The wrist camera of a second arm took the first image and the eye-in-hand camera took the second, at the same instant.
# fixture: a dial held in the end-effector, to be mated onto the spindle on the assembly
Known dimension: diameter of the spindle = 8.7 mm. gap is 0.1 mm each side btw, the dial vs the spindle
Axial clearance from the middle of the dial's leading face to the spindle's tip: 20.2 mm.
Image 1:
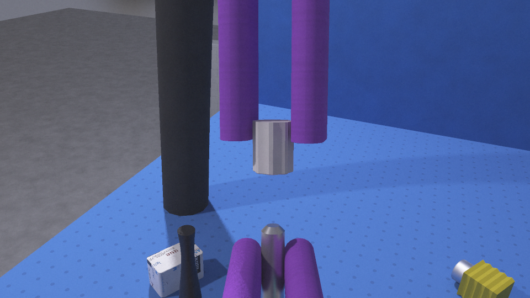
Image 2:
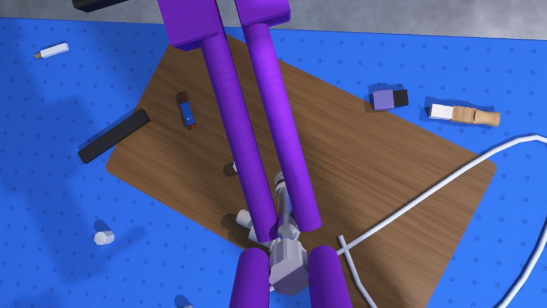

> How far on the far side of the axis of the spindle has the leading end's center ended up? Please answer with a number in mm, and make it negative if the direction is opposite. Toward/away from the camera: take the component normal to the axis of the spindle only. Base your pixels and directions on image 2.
0.0
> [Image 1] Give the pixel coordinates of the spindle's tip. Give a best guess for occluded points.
x=273, y=225
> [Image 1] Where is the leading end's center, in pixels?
x=273, y=171
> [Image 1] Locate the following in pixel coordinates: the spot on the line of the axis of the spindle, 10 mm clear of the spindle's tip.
x=273, y=198
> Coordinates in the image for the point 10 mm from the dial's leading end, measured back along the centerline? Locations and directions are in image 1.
x=273, y=143
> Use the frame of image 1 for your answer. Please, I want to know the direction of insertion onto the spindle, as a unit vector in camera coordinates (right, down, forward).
[0.00, 0.99, 0.14]
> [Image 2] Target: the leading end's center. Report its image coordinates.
x=288, y=254
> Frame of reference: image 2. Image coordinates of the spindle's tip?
x=287, y=234
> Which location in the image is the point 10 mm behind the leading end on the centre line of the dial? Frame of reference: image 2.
x=288, y=266
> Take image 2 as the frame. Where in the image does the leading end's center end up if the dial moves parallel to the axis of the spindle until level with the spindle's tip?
x=287, y=234
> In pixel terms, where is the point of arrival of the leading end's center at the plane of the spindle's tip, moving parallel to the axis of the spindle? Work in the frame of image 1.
x=273, y=225
